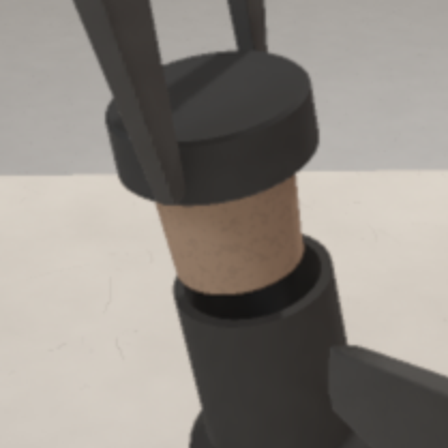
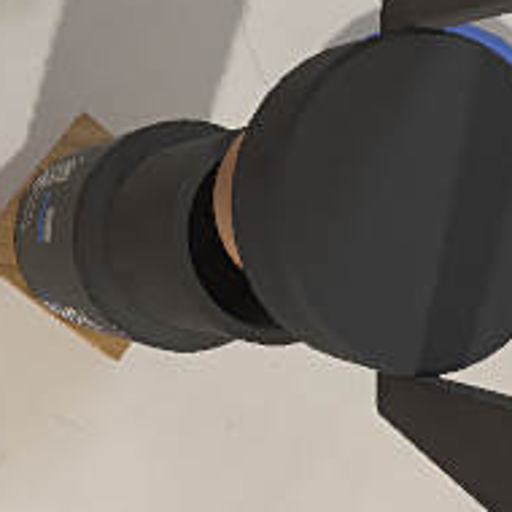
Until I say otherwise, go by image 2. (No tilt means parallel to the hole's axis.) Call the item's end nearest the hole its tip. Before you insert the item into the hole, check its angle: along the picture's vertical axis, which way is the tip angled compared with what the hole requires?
Up

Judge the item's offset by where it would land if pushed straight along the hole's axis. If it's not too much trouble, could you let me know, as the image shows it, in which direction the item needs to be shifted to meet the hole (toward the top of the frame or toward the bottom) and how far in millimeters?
Toward the bottom of the frame, 5 mm

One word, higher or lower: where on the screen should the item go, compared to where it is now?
lower

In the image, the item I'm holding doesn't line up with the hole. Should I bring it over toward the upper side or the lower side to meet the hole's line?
lower
